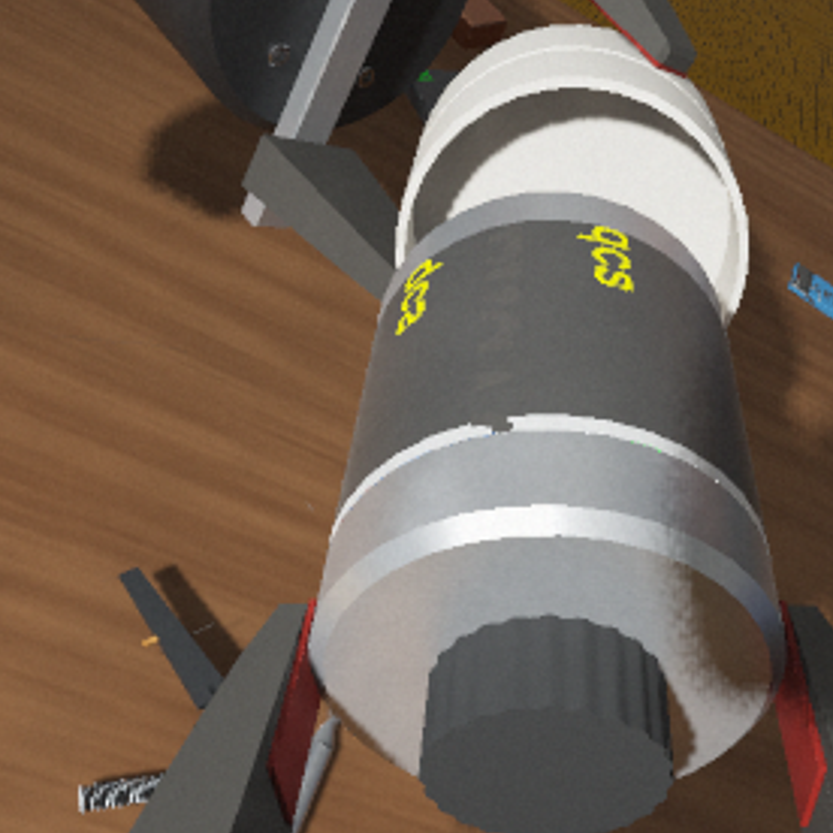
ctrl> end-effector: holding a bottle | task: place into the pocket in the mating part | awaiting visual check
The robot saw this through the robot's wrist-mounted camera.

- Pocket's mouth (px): (571, 270)
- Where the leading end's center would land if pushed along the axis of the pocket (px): (551, 292)
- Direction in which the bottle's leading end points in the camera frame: [0.01, -0.76, 0.65]
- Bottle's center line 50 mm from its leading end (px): (548, 578)
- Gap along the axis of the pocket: 21.8 mm
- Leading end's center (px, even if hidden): (551, 353)
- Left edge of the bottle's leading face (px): (392, 355)
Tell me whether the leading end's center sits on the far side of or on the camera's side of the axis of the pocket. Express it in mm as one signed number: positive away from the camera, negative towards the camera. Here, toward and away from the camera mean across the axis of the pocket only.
4.1
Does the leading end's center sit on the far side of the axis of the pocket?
Yes
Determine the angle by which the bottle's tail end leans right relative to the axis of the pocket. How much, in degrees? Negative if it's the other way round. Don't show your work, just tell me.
0
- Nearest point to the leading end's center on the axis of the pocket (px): (573, 330)
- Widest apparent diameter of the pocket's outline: 335 px
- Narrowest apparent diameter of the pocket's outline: 323 px
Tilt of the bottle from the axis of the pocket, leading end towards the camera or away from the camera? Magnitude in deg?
Towards, 5°
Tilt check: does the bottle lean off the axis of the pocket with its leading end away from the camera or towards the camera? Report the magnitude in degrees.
Towards, 5°
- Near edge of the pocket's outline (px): (571, 87)
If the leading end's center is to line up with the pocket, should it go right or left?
Right
